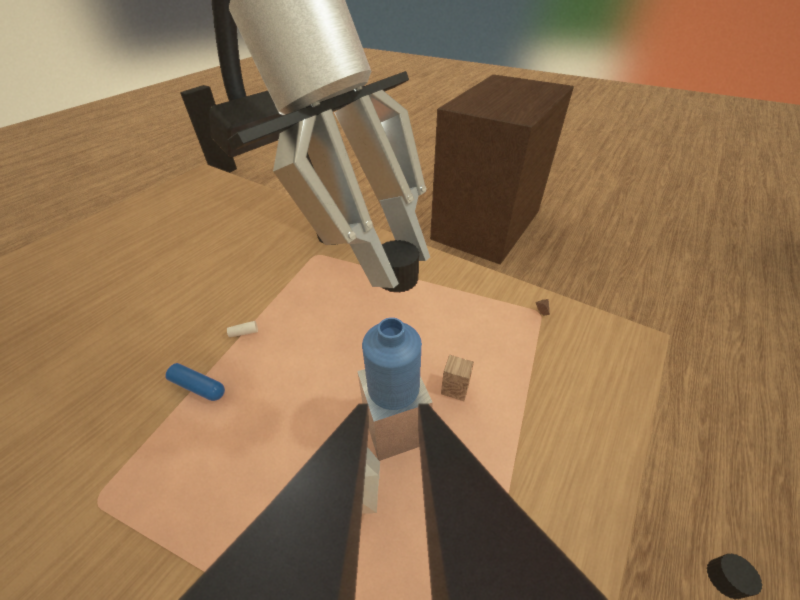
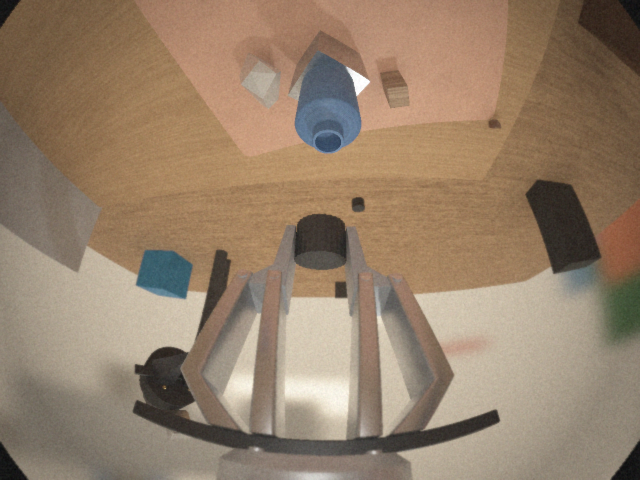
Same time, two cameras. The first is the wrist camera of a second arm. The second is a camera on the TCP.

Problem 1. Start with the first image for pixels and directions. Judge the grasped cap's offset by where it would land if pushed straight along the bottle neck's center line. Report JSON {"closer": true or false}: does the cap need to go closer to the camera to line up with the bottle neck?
{"closer": false}

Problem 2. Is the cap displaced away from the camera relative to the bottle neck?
No

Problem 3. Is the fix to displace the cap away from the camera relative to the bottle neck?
Yes

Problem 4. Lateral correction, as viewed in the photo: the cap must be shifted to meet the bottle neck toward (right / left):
Left

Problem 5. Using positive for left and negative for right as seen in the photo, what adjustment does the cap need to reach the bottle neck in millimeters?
+6 mm
